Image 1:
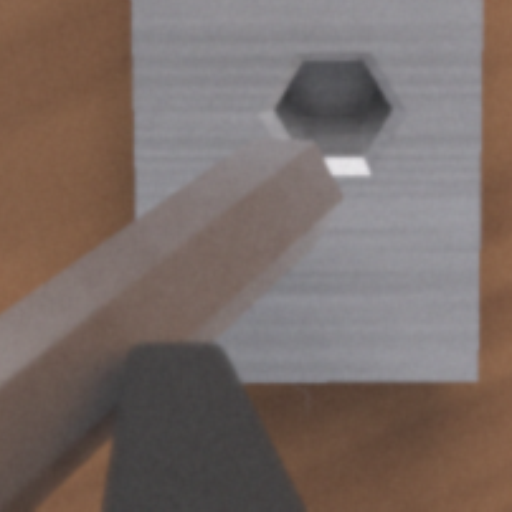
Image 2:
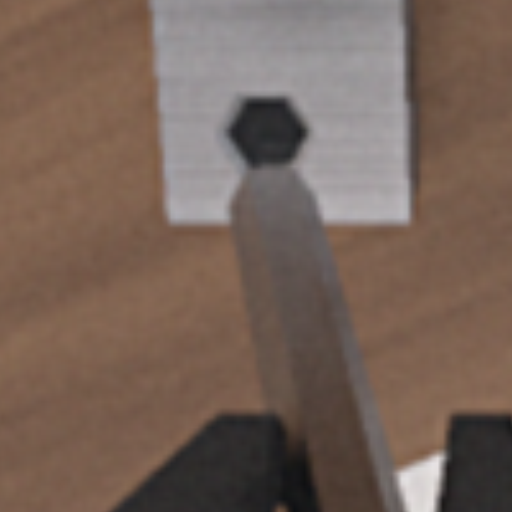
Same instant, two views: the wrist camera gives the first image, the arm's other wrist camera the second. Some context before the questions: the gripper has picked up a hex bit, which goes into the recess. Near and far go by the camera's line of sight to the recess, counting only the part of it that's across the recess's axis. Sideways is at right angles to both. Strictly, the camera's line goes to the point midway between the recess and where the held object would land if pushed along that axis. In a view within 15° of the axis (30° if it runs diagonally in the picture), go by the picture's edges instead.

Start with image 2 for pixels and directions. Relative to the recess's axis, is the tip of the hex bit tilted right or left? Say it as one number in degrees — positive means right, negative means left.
-18.0

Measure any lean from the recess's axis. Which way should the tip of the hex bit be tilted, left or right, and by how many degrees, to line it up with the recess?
Right, 18.0 degrees

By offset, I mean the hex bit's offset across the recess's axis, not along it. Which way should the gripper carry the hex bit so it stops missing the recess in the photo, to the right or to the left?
It should carry it to the left.

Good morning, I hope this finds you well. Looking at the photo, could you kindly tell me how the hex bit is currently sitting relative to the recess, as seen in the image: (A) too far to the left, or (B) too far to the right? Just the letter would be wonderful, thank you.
B
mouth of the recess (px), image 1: [333, 113]
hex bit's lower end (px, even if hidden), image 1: [286, 190]
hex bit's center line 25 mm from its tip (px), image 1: [174, 281]
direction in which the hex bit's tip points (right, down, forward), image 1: [0.27, -0.07, 0.96]
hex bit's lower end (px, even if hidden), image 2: [270, 198]
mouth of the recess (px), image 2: [266, 135]
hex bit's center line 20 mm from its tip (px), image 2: [295, 300]
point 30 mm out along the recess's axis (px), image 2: [209, 234]
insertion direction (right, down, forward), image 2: [0.00, -0.26, 0.97]
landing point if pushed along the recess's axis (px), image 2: [299, 142]
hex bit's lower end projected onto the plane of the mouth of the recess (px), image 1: [286, 105]

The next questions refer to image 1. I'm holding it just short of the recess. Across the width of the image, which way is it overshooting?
To the left.

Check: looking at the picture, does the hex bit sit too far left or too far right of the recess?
Too far left
